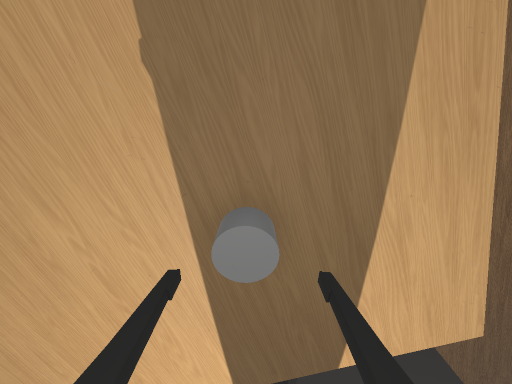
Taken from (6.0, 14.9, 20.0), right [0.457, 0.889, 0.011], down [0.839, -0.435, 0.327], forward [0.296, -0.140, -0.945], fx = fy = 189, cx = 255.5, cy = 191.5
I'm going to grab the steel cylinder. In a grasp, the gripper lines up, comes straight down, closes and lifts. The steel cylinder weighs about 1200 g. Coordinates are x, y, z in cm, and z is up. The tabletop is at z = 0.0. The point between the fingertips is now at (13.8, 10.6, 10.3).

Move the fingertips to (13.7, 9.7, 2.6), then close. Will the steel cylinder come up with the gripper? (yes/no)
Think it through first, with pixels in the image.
Open fingertips: (200, 220) and (286, 222)
Their height above the table: 2.6 cm
Way in: clear.
The fingers overlap it by 1.8 cm from their tips.
They meet a corner or a slope.
That's too steep for friction to hold.
Answer: no
